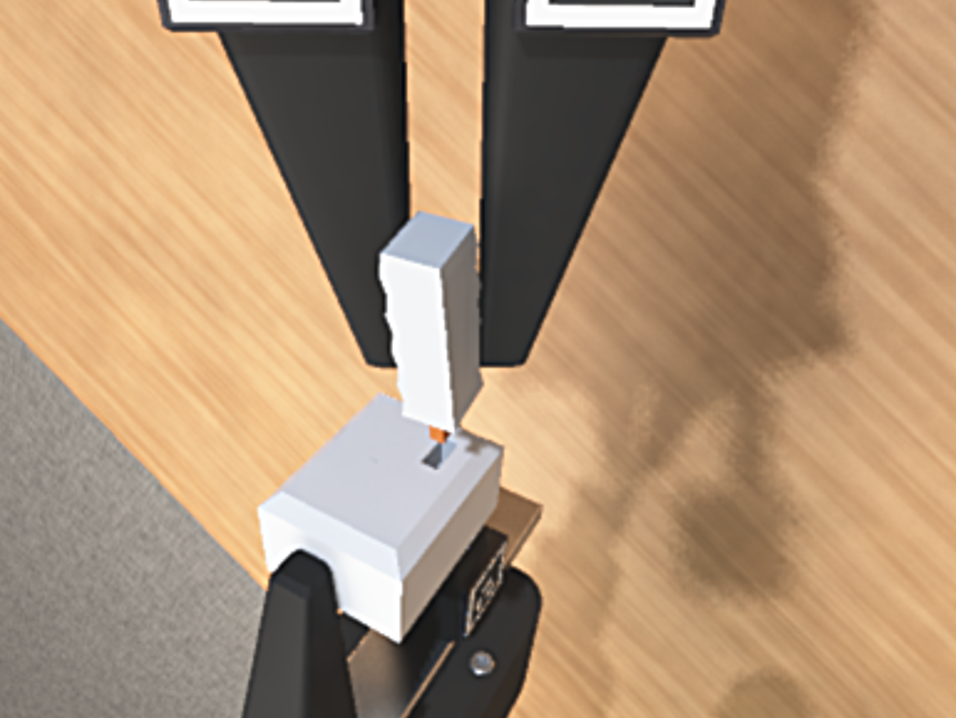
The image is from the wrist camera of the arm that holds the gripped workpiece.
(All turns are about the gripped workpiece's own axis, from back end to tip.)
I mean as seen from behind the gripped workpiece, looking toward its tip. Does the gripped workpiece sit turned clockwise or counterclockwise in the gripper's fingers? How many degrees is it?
clockwise, 27°
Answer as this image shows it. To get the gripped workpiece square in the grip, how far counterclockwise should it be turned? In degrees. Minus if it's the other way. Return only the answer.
27
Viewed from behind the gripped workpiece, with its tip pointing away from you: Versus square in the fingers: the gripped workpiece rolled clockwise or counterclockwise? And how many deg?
clockwise, 27°
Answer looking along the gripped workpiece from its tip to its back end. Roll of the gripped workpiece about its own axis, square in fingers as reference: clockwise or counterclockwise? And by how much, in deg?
counterclockwise, 27°
